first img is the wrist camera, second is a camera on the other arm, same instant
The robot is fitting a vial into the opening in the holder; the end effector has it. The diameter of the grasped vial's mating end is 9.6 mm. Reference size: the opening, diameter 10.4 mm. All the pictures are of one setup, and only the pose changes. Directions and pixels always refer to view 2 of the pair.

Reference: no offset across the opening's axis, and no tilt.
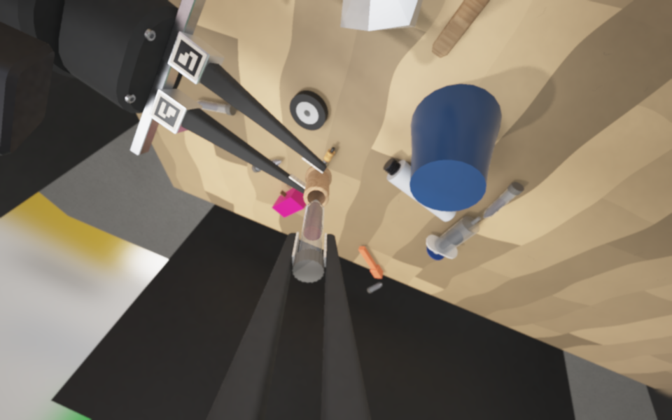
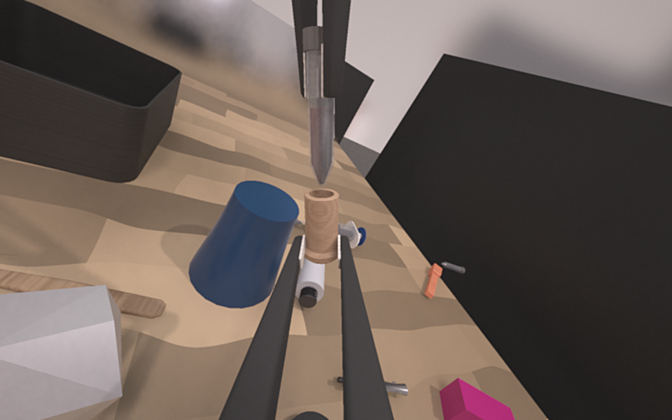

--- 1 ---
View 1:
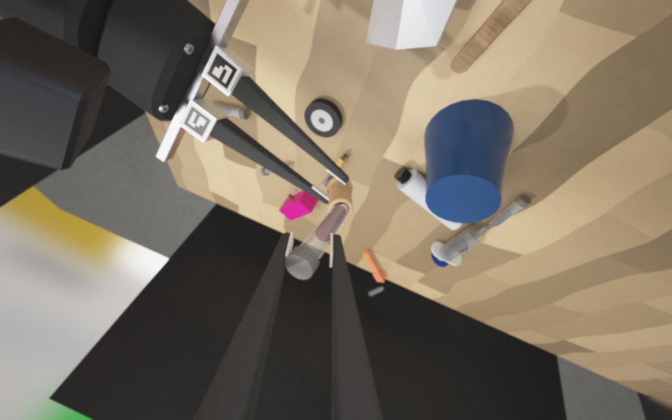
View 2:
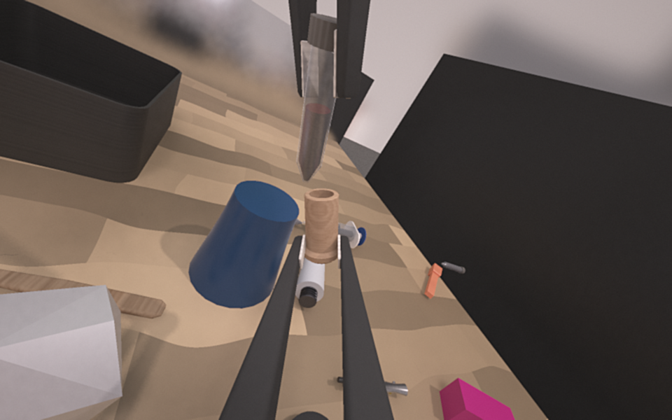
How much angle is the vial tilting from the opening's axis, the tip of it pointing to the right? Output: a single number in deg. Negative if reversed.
-10

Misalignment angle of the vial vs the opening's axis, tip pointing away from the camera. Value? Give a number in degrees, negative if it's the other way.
20
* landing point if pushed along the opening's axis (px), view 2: x=306, y=195
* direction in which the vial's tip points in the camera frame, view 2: [-0.21, 0.72, 0.66]

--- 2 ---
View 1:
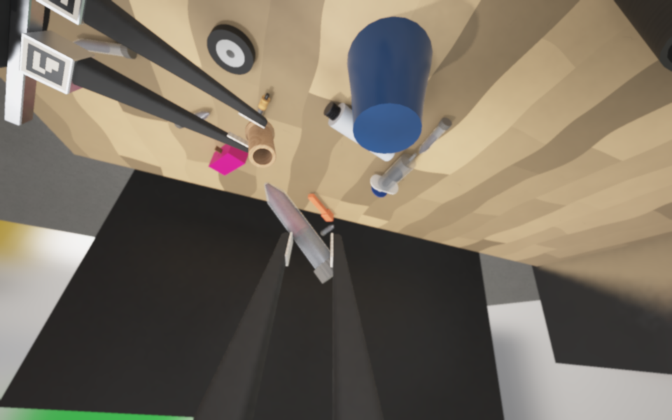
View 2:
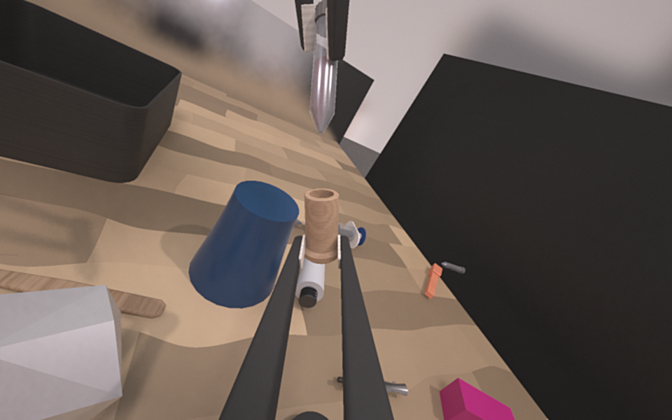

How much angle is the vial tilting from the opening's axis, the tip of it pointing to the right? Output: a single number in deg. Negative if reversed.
-4

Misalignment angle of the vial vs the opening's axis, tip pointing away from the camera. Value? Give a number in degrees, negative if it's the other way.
-33
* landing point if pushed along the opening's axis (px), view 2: x=320, y=193
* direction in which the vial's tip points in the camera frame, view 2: [-0.05, 0.98, -0.17]

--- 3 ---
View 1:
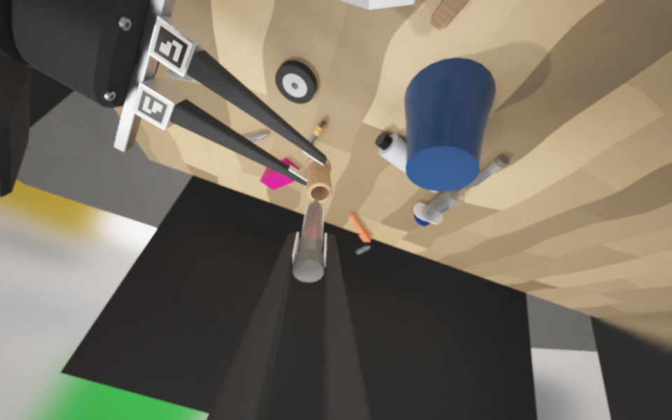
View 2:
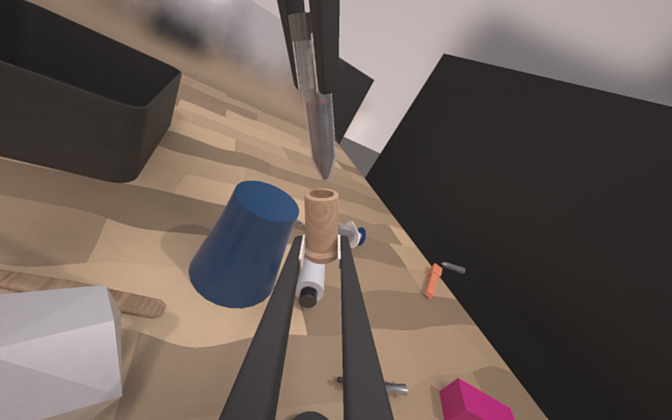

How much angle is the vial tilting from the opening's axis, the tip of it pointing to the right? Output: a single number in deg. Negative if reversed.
5

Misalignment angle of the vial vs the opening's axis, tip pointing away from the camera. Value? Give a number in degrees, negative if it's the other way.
9
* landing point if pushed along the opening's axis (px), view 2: x=325, y=195
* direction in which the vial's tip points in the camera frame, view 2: [0.07, 0.84, 0.54]
